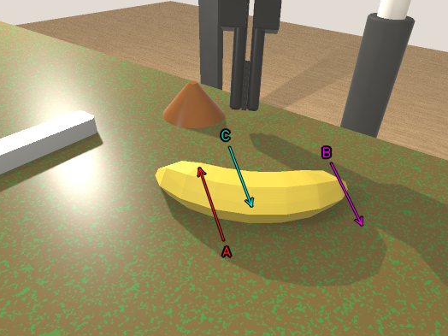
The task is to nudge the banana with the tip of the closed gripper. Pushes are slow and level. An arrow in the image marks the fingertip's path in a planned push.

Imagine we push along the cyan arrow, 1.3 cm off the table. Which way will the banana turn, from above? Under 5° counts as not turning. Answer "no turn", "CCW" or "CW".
CCW
